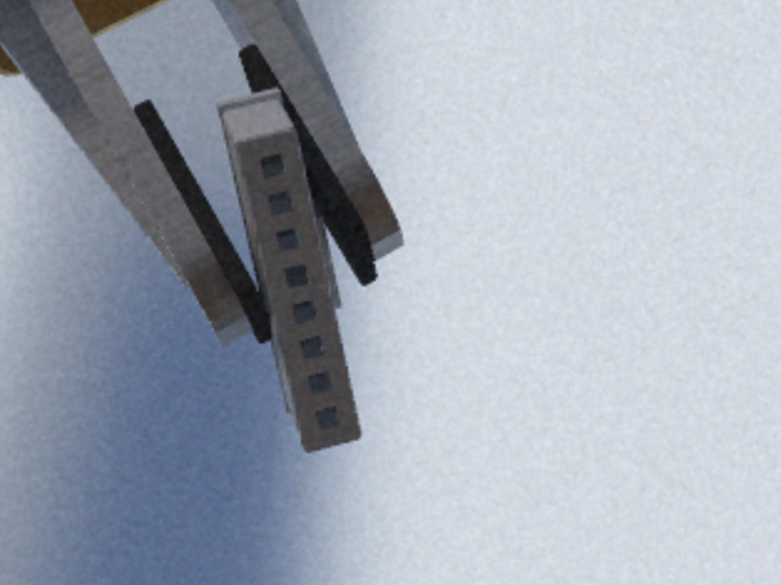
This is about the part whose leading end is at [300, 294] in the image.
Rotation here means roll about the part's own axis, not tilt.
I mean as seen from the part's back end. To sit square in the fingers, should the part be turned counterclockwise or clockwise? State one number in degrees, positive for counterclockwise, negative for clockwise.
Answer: -14
